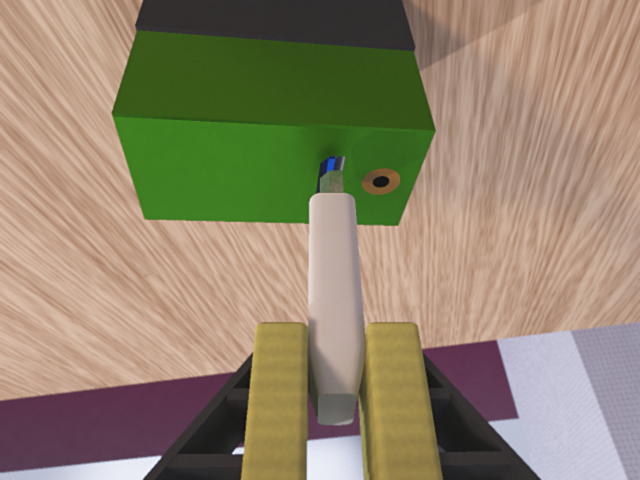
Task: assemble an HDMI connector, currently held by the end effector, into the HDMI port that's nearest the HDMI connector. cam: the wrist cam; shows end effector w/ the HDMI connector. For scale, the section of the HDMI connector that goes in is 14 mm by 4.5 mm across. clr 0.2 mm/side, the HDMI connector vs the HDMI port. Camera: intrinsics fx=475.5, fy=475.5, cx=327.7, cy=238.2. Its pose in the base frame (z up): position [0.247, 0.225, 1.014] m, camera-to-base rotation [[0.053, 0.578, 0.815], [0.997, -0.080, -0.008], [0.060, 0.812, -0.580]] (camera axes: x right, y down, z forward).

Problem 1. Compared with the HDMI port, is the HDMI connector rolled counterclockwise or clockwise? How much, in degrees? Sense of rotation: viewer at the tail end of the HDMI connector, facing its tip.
counterclockwise, 5°

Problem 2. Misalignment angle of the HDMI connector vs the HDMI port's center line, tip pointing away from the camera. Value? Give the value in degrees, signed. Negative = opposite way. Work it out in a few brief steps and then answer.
If it were straight, the HDMI connector would be seen about 49° from end-on
It's seen about 44° from end-on
Its tail end leans 49 - 44 = 5° toward the camera, so its tip points away from the camera
Answer: 5

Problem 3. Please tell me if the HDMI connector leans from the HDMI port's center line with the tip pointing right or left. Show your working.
Tip at x=330, y=194
30 mm back along its center line: x=333, y=313
If it were straight, that would be at x=340, y=321
The difference has a component of 6.5 px left
At about 5.66 px/mm, that's 6.5 / 5.66 = 1.1 mm
Its tail end leans asin(1.1 / 30) = 2° that way, so its tip points right
Answer: right

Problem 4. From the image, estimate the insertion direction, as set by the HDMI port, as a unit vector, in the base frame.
[0.00, 0.00, -1.00]

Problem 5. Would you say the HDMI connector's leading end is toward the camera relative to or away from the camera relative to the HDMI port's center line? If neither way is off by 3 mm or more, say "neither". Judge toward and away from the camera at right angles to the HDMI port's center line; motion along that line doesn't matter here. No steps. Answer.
neither

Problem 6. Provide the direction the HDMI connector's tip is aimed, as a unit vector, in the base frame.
[0.10, 0.04, -0.99]

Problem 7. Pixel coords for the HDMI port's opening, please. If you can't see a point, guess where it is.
x=329, y=179

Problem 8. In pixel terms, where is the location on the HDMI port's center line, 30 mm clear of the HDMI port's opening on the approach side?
x=339, y=300

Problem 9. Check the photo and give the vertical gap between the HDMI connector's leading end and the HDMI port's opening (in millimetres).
4.3 mm

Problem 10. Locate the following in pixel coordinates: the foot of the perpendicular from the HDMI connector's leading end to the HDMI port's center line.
x=330, y=194

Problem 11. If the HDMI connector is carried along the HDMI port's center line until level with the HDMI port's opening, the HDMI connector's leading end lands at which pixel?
x=329, y=179
